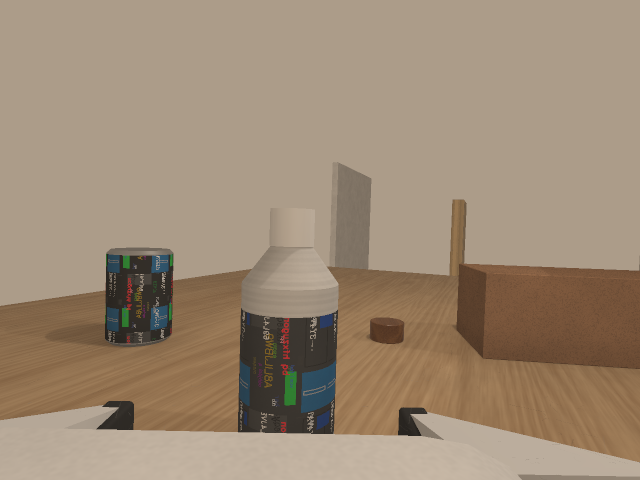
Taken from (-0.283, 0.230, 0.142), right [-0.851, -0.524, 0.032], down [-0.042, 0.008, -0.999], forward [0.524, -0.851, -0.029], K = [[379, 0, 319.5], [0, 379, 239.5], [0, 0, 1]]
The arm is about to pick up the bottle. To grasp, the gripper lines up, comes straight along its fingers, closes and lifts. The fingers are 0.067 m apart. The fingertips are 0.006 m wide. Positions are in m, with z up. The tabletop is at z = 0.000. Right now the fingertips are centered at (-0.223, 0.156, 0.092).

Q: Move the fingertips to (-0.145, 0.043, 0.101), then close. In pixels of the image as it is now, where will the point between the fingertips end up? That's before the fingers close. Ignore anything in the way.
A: (287, 293)

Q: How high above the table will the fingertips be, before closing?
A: 0.101 m

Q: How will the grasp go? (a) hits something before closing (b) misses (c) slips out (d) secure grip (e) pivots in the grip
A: d

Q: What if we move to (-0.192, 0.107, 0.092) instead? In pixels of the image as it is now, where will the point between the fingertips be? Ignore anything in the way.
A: (284, 349)

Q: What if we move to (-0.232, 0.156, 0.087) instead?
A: (297, 452)
